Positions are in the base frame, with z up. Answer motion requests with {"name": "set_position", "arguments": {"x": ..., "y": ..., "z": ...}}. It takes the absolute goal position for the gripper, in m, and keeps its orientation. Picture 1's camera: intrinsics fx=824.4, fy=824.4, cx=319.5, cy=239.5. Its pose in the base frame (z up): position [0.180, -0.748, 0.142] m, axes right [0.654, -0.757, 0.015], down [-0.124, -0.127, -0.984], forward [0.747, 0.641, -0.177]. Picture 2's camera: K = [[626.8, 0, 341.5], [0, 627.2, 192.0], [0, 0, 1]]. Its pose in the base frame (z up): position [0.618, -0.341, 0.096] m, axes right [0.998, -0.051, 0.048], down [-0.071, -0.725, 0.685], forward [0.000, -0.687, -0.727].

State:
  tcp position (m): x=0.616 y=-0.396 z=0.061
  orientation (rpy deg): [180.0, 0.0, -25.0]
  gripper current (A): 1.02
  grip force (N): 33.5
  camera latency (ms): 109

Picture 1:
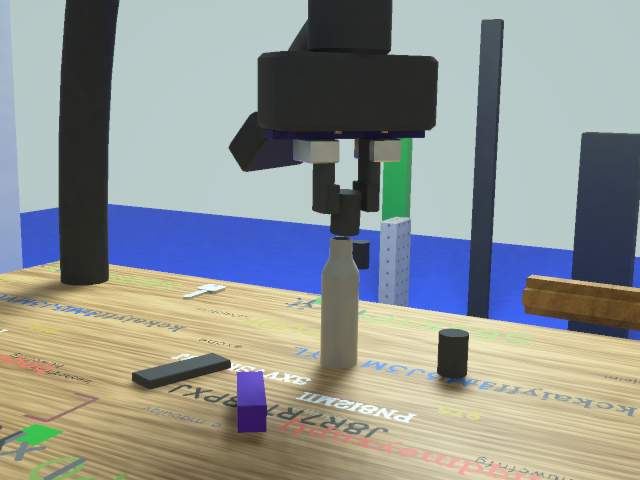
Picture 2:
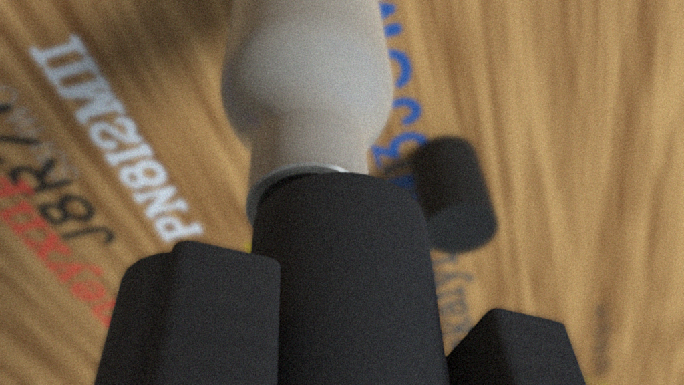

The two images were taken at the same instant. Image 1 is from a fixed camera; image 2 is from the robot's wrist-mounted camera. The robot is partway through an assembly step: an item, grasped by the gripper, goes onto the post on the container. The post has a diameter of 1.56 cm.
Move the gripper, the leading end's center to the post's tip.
{"name": "set_position", "arguments": {"x": 0.612, "y": -0.396, "z": 0.058}}
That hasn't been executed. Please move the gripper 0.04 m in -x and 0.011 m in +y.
{"name": "set_position", "arguments": {"x": 0.576, "y": -0.385, "z": 0.061}}
